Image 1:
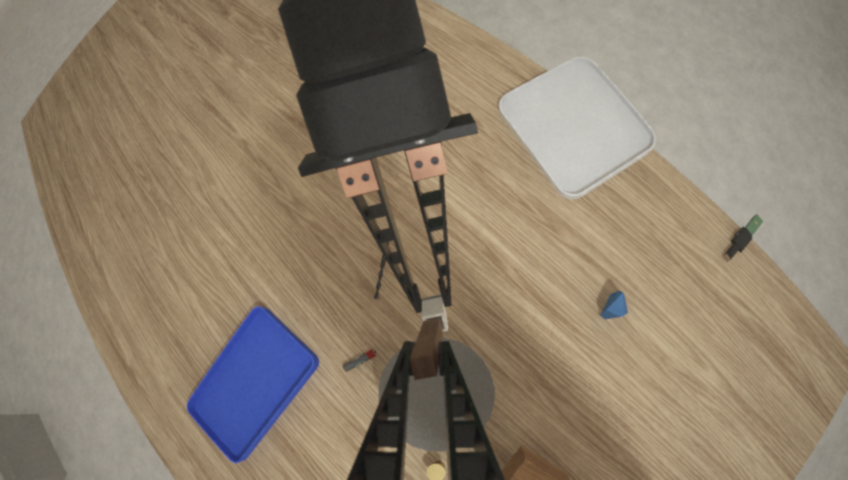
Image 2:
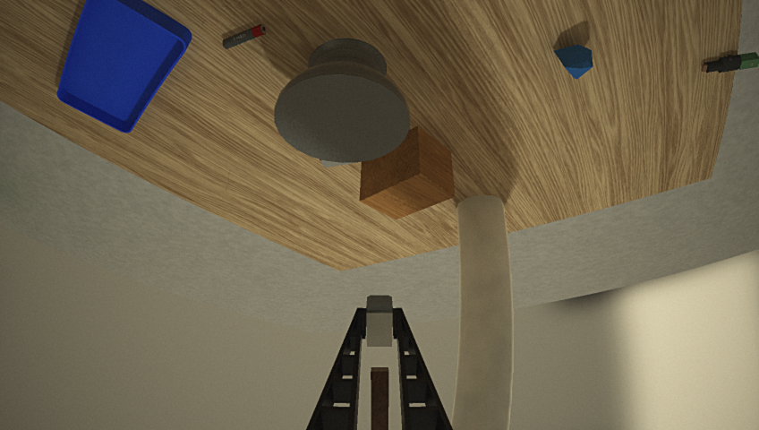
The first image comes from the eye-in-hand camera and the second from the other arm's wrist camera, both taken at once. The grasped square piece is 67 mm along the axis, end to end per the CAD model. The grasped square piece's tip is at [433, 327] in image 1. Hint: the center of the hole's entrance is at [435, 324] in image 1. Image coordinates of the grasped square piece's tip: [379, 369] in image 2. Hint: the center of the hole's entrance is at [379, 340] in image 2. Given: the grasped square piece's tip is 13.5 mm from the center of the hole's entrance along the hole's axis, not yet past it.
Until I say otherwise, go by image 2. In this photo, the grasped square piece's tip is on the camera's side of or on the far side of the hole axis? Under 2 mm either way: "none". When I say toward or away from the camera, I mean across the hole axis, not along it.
Camera's side
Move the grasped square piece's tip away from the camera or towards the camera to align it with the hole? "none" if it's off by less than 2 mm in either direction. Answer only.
Away
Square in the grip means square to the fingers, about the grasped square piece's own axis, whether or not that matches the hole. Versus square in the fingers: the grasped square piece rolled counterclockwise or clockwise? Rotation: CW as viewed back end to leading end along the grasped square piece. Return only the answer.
Counterclockwise
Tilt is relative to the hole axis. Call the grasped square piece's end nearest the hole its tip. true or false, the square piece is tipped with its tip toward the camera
false
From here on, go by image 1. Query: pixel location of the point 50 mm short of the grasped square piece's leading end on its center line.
[426, 354]
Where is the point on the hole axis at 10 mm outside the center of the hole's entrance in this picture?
[435, 333]
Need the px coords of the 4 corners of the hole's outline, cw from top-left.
[425, 318], [441, 315], [445, 329], [429, 332]
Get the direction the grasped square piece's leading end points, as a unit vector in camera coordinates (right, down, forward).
[0.08, -0.04, 1.00]
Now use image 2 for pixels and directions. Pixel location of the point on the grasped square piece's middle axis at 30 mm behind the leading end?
[379, 422]
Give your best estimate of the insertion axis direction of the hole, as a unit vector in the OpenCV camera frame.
[0.00, -0.99, -0.17]
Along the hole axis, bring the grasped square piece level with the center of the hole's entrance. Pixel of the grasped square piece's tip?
[379, 347]
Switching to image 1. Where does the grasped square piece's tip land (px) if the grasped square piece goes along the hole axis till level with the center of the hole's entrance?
[432, 314]
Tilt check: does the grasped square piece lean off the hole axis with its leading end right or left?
Right
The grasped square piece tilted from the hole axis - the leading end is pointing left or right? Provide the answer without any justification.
Right
